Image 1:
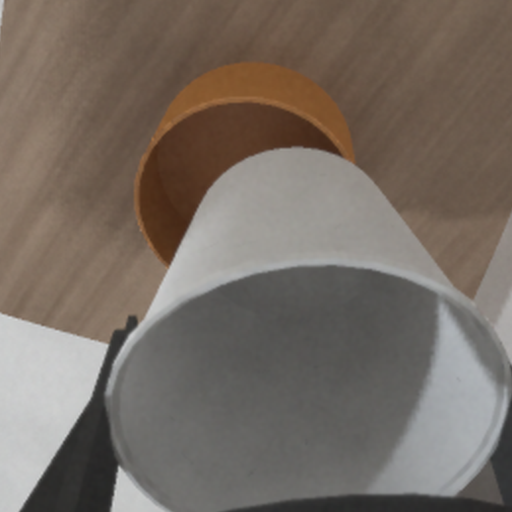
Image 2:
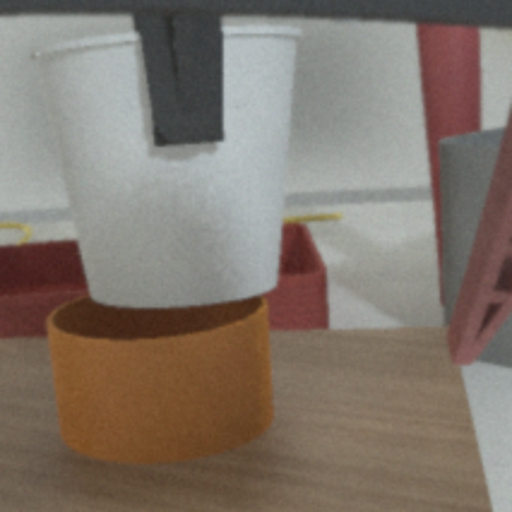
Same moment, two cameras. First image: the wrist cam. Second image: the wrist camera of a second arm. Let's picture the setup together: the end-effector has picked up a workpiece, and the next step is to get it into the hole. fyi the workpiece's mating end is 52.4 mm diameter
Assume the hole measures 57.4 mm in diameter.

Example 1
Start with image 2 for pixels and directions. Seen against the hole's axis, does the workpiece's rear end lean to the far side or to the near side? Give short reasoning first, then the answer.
If it were straight, the workpiece would be seen about 76° from end-on
It's seen about 80° from end-on
Its rear end leans 80 - 76 = 4° to the far side, so its leading end points to the near side
Answer: far side
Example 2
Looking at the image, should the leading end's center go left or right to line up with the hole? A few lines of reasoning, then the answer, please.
Leading end at [184, 288], hole at [156, 308]
Gap along the axis ≈ 1.8 mm
Pushed straight in, it lands at [184, 294]
Its miss has a component of 29.2 px right
Scale that way ≈ 3.62 px/mm
Offset = 29.2 / 3.62 = 8.1 mm
Answer: left
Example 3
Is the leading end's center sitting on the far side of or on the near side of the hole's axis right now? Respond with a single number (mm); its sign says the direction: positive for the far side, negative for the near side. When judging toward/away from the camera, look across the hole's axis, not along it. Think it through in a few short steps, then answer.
Image 2: leading end at [184, 288], hole at [156, 308]
Image 1: leading end at [292, 239], hole at [246, 206]
Let g be the gap along the axis, d the offset away from image 2's camera, and s the offset to the right in image 2
s ≈ 8.1 mm
In image 2 it looks 4.9 mm out along the axis: 0.97 g + 0.26 d = 4.9
In image 1 it looks 13.4 mm across the axis (right is positive): 0.99 d + 0.12 s = 13.4
Solving: g = 1.7 mm, d = 12.6 mm
Answer: +12.6
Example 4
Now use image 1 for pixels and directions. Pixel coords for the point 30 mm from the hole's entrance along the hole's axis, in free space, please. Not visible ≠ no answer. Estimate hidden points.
[236, 267]
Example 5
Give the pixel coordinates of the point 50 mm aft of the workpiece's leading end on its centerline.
[305, 362]
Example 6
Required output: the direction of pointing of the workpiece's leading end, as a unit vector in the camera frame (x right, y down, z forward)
[0.00, -0.37, 0.93]
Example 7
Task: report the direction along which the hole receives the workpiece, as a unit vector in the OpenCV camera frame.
[0.06, -0.36, 0.93]
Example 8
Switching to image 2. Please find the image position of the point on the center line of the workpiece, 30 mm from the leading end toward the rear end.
[176, 182]
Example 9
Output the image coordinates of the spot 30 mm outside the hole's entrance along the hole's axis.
[146, 198]
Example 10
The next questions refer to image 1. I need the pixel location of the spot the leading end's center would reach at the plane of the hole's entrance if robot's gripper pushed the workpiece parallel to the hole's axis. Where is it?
[292, 236]
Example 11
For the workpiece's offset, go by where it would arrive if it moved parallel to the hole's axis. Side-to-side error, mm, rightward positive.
12.9 mm
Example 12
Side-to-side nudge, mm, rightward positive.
-12.9 mm
